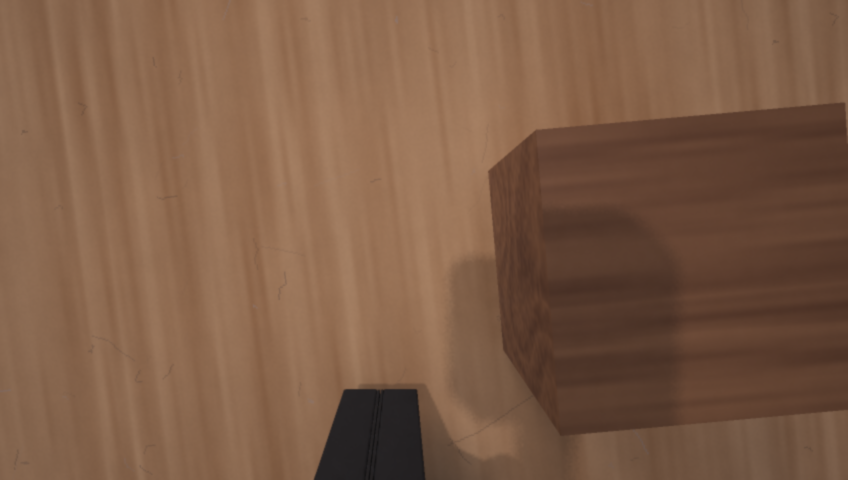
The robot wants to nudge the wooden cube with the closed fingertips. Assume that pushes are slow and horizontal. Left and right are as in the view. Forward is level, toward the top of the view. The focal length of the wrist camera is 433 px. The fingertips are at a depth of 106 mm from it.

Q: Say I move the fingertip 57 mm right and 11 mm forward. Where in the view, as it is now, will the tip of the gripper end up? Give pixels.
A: [616, 363]

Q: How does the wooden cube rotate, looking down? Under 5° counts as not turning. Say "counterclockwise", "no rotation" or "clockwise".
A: no rotation
